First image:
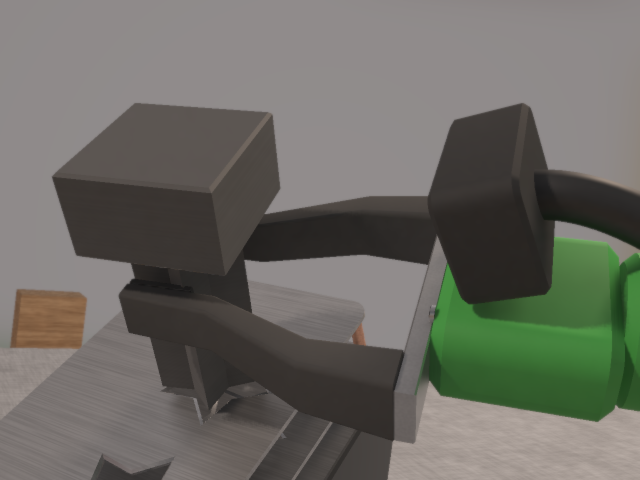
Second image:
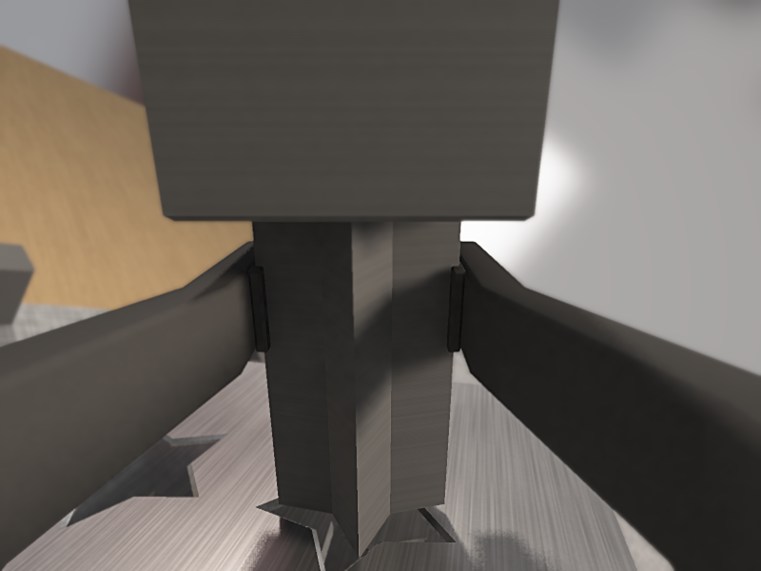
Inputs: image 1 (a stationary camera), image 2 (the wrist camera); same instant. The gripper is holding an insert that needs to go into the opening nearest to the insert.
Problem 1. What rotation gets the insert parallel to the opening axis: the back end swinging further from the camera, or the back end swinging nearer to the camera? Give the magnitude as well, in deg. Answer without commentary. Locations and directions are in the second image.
7° further
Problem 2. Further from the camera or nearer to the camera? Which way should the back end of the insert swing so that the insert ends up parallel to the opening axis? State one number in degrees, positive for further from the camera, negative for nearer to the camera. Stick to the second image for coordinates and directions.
7
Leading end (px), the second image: (362, 483)
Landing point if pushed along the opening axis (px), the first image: (215, 376)
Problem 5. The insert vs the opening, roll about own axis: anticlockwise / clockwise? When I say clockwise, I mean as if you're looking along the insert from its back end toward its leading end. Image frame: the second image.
Anticlockwise
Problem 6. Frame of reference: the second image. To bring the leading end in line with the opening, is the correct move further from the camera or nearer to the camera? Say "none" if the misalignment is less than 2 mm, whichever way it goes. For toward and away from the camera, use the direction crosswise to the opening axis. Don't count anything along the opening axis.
Nearer
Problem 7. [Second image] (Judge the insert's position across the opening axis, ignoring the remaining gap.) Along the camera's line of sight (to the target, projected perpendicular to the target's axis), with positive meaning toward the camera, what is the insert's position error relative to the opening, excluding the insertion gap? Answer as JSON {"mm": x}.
{"mm": -2.6}
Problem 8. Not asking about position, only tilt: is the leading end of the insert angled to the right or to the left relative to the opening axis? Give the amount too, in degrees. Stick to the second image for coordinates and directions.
1° right
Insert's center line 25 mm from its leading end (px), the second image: (361, 390)
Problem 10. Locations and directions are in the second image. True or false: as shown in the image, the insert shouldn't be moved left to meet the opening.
False
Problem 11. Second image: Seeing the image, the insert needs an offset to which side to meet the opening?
The left
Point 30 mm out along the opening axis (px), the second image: (359, 378)
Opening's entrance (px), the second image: (359, 501)
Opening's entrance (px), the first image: (221, 378)
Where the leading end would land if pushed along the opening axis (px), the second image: (362, 493)
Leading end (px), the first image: (213, 371)
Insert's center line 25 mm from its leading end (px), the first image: (203, 320)
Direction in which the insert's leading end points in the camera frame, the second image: [0.00, 0.94, 0.33]
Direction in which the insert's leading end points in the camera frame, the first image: [0.06, 0.82, 0.57]
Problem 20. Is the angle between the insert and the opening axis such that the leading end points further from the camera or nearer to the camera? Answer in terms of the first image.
Further
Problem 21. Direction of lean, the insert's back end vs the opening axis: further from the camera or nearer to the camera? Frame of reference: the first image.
Nearer
